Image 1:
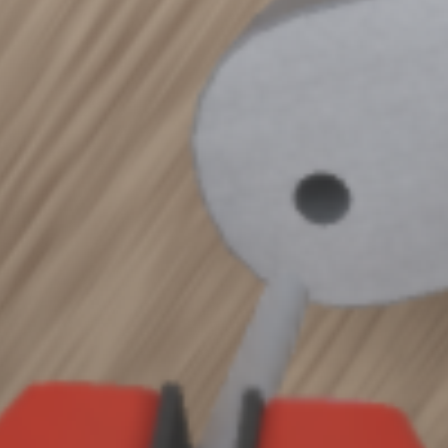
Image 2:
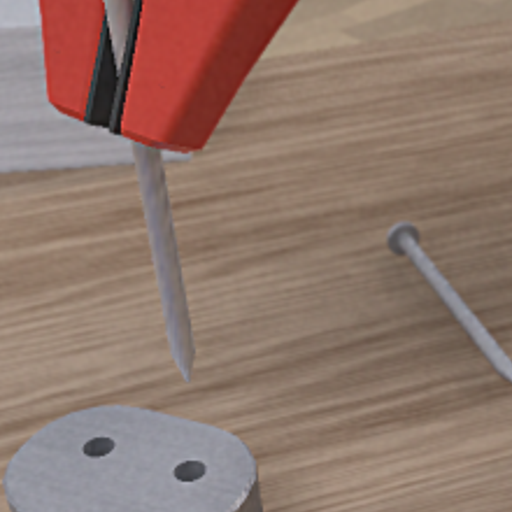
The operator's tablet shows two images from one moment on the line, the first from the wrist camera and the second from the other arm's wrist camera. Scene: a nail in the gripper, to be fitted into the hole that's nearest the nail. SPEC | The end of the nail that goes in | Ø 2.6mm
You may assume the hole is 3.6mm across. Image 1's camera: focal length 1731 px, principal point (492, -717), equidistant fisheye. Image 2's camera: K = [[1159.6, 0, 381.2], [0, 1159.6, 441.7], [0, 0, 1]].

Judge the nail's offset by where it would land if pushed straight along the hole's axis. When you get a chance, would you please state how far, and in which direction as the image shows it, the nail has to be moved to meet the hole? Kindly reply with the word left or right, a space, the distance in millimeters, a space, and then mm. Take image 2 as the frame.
left 2 mm
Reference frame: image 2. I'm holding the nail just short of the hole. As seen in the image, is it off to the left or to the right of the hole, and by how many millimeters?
To the right, 2 mm
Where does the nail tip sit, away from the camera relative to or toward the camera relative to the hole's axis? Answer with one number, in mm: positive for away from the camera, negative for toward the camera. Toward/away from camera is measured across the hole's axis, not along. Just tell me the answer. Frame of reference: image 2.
1
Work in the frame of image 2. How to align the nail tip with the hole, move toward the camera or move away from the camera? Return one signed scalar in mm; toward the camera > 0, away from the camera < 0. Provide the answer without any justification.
1
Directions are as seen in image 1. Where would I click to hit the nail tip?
(294, 275)
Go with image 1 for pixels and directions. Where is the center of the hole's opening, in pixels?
(322, 198)
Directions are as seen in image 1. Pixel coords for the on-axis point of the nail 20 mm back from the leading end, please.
(246, 401)
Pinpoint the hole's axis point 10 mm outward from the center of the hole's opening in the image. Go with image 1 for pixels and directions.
(305, 243)
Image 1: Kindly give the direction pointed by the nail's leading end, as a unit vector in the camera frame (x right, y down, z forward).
[0.00, 0.25, 0.97]
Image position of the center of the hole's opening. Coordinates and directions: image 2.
(189, 471)
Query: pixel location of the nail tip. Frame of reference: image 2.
(188, 381)
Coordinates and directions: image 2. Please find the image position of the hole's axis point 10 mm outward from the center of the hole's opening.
(176, 397)
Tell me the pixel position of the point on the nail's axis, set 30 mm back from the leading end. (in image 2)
(138, 103)
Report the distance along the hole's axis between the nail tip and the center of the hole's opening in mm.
11 mm
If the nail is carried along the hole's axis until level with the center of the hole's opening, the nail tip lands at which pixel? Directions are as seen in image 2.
(203, 465)
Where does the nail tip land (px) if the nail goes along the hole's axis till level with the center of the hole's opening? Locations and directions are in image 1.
(314, 221)
